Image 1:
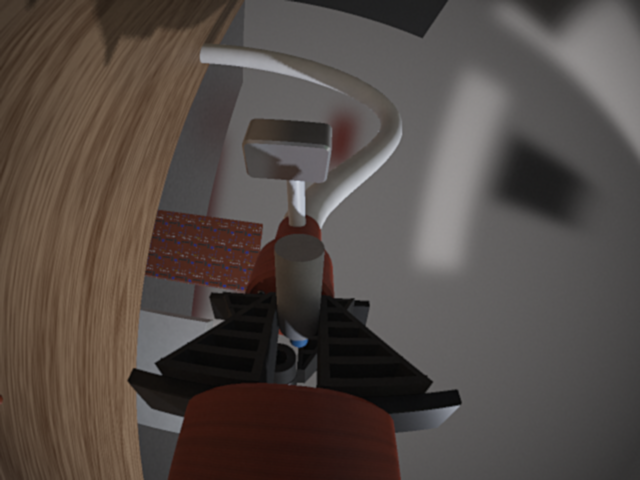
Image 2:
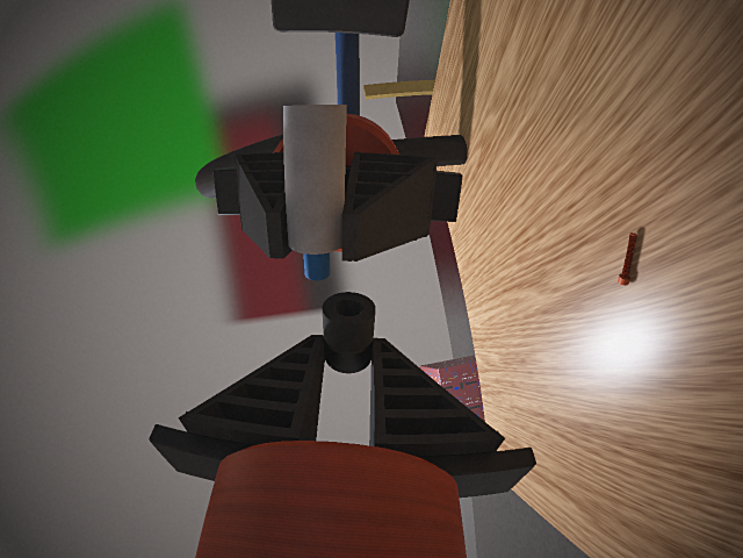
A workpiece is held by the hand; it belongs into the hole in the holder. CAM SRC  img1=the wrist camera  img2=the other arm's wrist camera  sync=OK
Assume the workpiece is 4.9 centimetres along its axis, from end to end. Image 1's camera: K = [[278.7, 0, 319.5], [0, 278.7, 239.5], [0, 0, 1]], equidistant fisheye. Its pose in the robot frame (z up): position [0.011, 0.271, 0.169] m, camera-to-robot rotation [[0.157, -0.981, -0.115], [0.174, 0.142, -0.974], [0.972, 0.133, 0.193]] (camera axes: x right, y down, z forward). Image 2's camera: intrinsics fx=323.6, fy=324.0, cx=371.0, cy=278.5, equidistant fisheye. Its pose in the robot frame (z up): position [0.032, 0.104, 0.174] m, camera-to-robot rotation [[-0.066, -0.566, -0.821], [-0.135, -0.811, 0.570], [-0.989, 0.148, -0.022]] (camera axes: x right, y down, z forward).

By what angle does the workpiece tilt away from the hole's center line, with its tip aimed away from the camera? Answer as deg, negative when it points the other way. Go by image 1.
2.7
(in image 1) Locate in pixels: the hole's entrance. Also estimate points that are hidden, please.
[277, 357]
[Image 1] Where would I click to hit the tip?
[298, 340]
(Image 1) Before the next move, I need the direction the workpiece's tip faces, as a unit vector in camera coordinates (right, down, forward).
[-0.06, 0.84, 0.53]
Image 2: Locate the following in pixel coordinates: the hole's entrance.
[348, 307]
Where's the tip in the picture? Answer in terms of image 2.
[317, 274]
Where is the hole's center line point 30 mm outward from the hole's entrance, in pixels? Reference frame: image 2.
[350, 221]
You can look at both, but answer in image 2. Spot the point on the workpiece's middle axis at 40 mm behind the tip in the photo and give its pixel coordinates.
[314, 139]
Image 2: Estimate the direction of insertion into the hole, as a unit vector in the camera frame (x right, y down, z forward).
[-0.05, 0.84, 0.54]
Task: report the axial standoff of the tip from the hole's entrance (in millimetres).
12.6 mm
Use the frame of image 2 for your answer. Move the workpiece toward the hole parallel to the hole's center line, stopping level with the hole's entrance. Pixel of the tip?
[319, 307]
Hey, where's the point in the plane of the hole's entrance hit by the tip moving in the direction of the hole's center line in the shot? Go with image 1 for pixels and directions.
[298, 357]
